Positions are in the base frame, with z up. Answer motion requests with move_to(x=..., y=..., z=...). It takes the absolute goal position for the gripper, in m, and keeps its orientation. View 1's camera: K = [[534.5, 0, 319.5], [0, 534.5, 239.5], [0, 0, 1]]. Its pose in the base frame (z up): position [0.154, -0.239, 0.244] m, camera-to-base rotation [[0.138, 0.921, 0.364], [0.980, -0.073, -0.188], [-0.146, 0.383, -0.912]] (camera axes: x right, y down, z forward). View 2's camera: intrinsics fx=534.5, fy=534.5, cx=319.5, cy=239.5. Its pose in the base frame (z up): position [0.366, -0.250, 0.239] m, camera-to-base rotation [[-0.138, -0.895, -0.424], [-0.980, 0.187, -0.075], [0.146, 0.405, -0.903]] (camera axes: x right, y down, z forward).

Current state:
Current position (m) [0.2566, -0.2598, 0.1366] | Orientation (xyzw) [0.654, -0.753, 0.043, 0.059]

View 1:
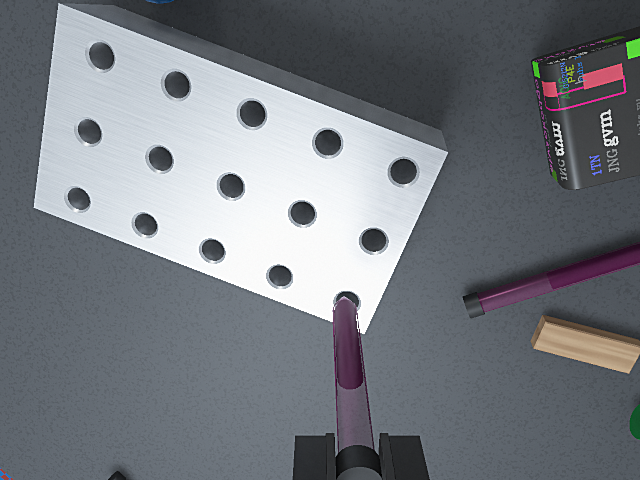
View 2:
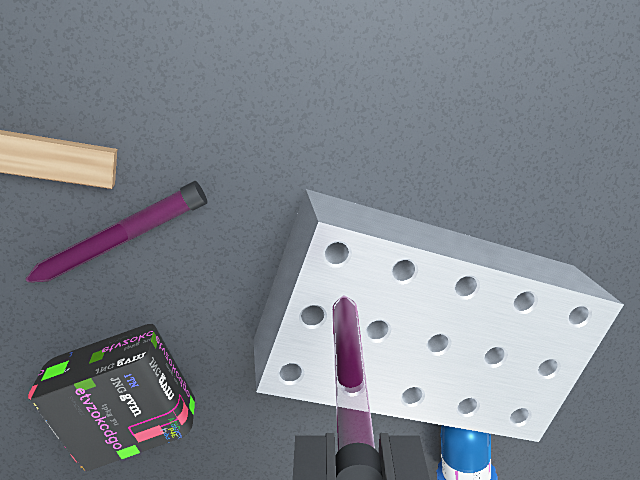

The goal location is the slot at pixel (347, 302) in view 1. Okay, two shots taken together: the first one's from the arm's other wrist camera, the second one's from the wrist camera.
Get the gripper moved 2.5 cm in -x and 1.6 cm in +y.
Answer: move_to(x=0.2316, y=-0.2438, z=0.1366)
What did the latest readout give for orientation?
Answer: [0.654, -0.753, 0.043, 0.059]
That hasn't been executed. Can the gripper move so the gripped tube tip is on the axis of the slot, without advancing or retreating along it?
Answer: move_to(x=0.2675, y=-0.2615, z=0.1366)
